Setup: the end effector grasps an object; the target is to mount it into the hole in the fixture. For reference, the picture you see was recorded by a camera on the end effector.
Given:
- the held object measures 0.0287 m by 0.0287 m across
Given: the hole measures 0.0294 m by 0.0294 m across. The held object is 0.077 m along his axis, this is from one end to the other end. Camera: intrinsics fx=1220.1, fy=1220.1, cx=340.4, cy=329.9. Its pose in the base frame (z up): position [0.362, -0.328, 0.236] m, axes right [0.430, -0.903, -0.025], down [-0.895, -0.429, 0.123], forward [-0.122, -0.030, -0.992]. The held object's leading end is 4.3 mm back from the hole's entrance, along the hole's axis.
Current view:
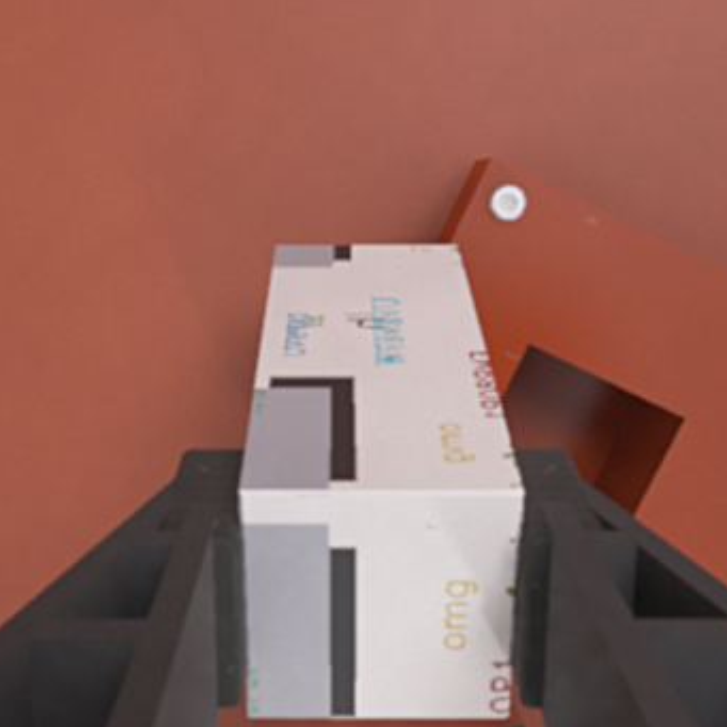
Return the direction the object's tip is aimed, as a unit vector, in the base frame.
[0.24, 0.14, -0.96]

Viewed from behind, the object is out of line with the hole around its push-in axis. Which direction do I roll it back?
Clockwise

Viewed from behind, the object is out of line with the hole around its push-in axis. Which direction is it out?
Counterclockwise

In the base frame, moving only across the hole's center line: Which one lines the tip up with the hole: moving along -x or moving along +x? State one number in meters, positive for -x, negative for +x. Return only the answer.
0.0058

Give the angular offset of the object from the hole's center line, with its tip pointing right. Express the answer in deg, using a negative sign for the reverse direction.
-1

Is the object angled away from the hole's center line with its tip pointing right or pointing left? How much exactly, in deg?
1° left
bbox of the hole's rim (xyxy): [451, 343, 685, 570]
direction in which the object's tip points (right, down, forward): [0.00, -0.39, 0.92]

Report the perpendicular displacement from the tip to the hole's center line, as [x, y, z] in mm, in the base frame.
[-5.8, -40.6, 0.0]

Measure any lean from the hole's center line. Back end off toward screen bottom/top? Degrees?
Toward screen bottom, 16°

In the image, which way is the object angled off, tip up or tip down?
Tip up
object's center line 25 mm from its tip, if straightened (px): [364, 348]
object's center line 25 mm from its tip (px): [369, 394]
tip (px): [365, 327]

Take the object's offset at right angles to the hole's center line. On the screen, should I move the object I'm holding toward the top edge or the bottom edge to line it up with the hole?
bottom

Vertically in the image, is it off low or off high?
High
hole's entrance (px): [567, 458]
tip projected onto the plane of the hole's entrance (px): [366, 324]
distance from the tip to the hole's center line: 0.0410 m
